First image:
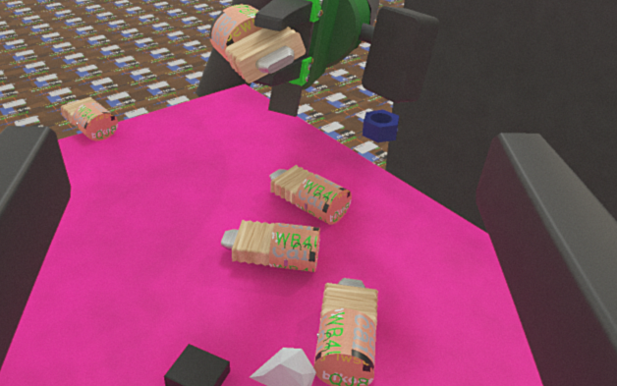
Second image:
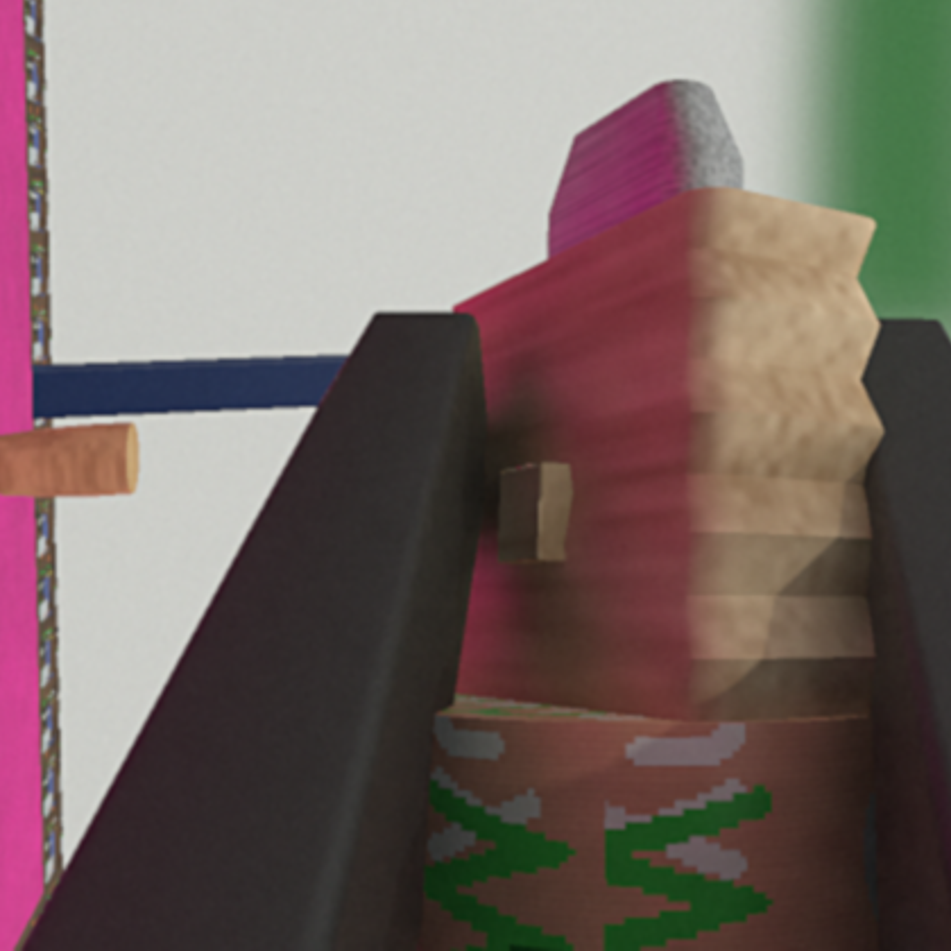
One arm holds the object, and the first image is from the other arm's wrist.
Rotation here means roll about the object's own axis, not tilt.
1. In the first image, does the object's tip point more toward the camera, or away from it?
Toward
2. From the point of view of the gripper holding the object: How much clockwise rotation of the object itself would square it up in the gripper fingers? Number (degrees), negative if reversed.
-32
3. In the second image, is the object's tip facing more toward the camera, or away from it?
Away
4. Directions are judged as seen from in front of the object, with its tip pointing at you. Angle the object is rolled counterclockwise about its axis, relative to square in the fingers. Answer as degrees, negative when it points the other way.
32
